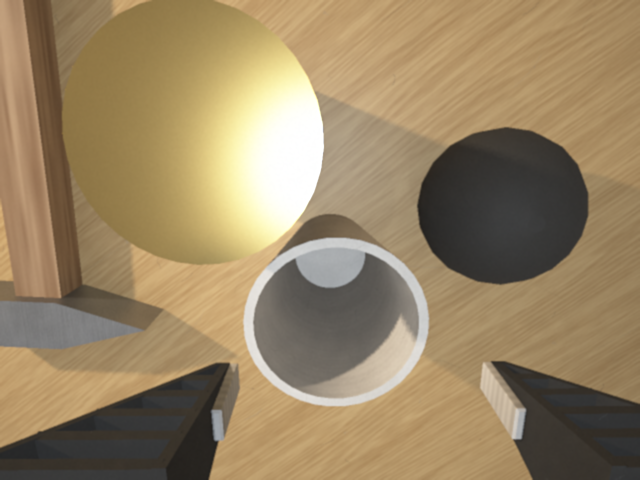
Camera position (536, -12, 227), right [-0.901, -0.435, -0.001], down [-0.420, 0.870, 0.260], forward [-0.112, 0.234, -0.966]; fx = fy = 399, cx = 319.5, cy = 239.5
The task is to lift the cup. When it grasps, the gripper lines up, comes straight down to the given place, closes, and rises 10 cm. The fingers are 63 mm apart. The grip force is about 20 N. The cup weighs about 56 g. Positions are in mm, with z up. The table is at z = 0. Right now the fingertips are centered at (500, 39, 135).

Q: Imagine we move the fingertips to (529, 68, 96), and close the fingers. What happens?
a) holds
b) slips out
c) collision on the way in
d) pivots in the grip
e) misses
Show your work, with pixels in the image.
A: Open fingertips: (156, 346) and (329, 345)
Their height above the table: 96 mm
Way in: clear.
Between the pads: nothing. They close 3 mm short of it.
Answer: e

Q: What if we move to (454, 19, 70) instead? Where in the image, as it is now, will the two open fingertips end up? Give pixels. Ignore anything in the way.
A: (389, 290) and (539, 289)

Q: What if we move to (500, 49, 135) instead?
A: (224, 405) and (460, 404)

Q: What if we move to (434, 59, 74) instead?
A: (386, 388) and (530, 388)

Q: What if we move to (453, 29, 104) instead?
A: (394, 352) and (578, 351)

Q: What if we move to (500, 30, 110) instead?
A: (264, 308) and (463, 307)

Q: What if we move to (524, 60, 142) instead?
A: (113, 421) and (365, 420)

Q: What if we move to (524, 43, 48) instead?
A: (225, 253) and (360, 253)
